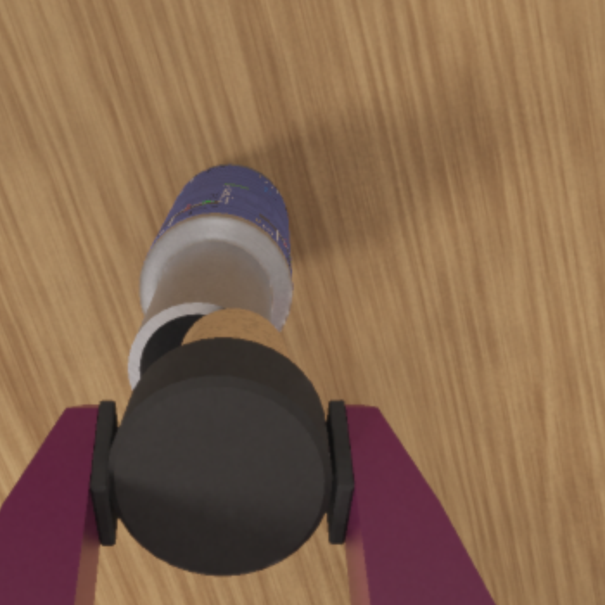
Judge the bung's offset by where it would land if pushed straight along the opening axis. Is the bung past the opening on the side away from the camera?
No
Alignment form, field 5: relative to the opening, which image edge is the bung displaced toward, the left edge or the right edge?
Right edge
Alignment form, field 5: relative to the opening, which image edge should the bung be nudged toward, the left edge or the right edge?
Left edge
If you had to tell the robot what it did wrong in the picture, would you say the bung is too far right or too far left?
I'd say it's too far right.
